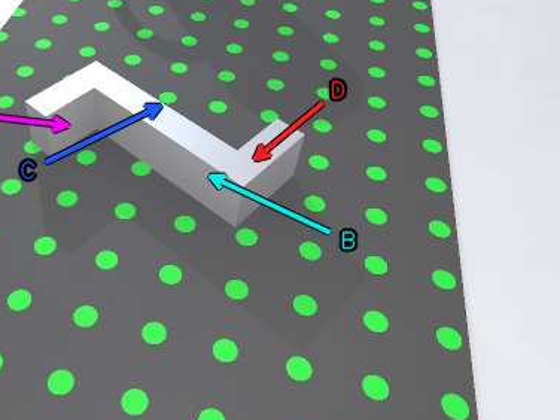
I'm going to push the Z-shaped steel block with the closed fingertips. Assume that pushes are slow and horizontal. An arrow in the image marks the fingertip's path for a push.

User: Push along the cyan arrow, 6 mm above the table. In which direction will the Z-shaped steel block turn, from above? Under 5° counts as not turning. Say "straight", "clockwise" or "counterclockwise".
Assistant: straight
